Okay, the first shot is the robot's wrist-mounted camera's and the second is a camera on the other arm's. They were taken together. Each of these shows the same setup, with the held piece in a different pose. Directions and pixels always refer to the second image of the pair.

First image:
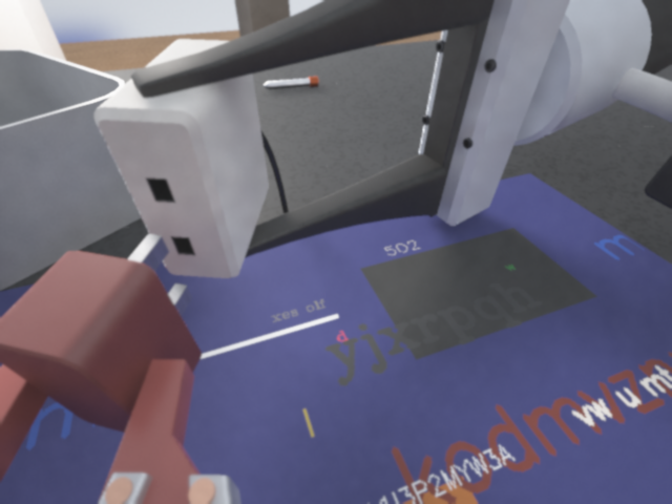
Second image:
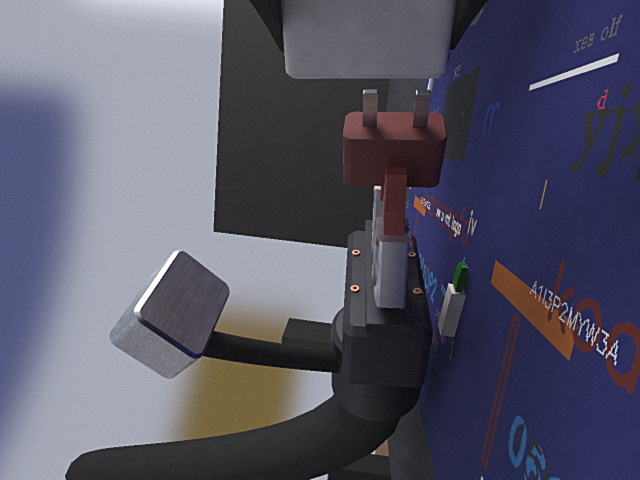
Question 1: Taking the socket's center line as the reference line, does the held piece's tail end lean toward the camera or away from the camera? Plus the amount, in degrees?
Away, 8°
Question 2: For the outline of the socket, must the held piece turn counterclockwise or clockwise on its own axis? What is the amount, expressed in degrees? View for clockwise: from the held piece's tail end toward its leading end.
Clockwise, 2°
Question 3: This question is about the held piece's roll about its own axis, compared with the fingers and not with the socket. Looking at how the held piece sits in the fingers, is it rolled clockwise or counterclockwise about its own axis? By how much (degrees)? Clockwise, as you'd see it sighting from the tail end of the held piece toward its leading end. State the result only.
Counterclockwise, 2°
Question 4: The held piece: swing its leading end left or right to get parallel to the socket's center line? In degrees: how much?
0°
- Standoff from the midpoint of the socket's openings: 0.91 cm

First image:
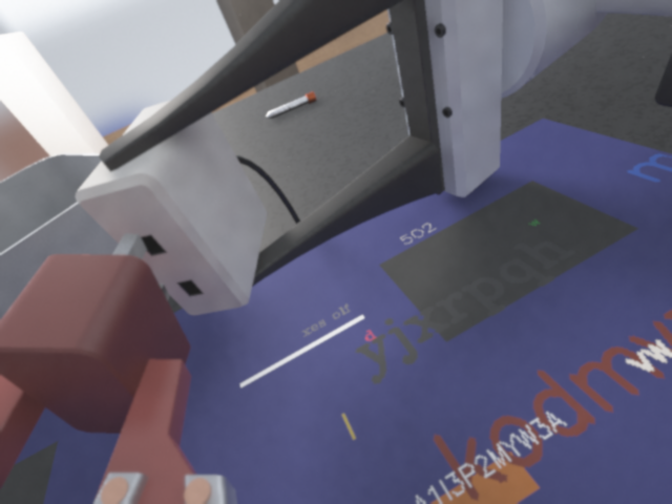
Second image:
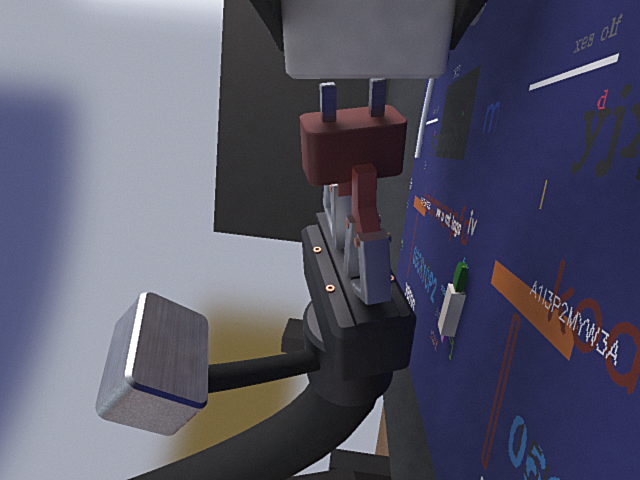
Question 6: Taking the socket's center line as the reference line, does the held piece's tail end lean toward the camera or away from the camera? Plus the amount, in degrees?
0°
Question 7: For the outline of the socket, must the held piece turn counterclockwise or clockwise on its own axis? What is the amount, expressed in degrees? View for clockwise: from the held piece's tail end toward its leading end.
Counterclockwise, 17°
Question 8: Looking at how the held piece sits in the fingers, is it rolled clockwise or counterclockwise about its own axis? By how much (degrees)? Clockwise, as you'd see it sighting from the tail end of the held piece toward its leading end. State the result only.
0°
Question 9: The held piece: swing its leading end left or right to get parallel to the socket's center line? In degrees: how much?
0°
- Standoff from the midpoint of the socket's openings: 0.53 cm

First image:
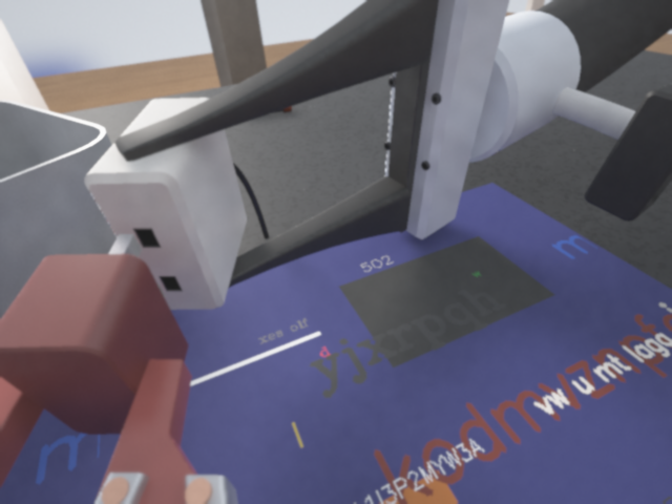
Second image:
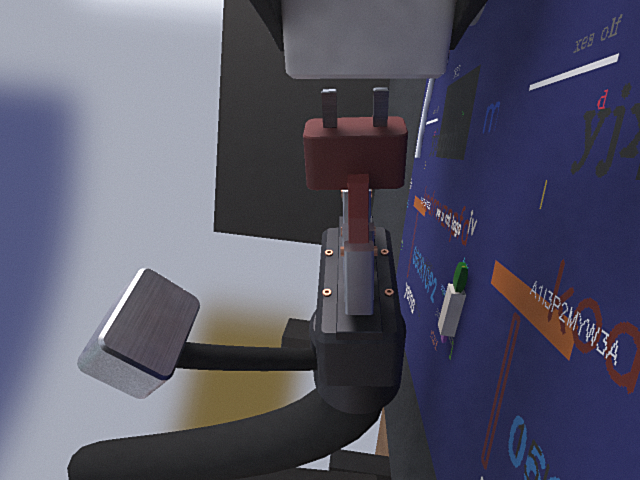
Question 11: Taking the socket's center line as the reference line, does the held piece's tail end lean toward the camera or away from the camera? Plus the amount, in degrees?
Toward, 2°
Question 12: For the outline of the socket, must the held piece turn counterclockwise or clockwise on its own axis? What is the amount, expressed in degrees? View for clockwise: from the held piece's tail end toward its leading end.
Counterclockwise, 2°
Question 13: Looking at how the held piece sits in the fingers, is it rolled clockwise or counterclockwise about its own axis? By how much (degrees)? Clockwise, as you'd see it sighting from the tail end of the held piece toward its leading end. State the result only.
0°
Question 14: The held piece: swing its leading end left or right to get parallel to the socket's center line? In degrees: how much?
Right, 1°
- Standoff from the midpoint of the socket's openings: 0.81 cm

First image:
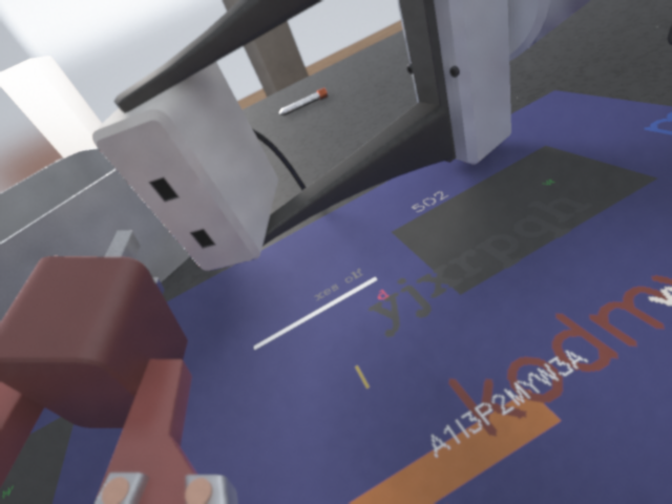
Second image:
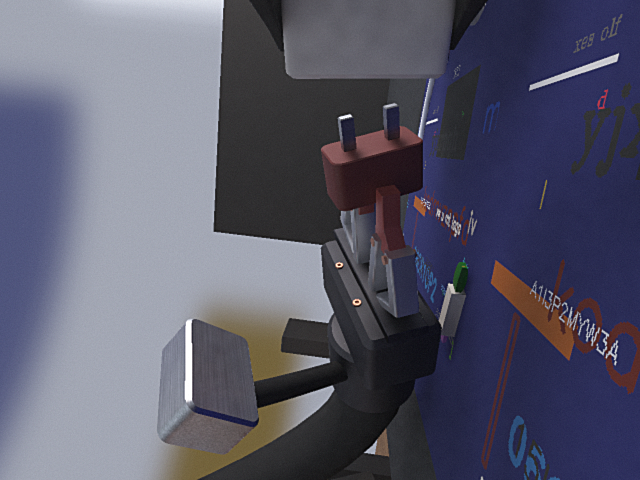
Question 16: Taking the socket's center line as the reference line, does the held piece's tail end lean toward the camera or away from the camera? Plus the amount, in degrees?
0°
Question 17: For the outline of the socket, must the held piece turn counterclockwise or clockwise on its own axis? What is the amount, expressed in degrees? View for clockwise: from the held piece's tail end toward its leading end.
Counterclockwise, 22°
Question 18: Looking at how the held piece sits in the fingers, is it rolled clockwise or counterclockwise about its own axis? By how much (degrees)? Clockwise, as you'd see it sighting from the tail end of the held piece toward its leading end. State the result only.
Clockwise, 2°
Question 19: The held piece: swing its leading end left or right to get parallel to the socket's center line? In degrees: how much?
Right, 7°
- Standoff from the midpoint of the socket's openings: 2.01 cm
